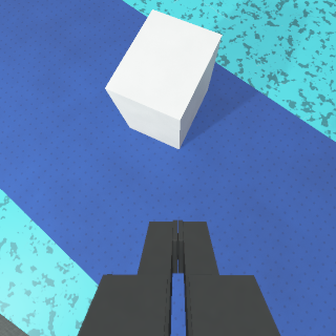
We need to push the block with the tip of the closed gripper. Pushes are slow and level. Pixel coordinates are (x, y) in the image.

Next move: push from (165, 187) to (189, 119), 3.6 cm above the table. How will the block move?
It slides, and turns counterclockwise by about 20° (seen from above).

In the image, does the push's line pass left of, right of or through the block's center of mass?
Right of it

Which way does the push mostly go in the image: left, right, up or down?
up
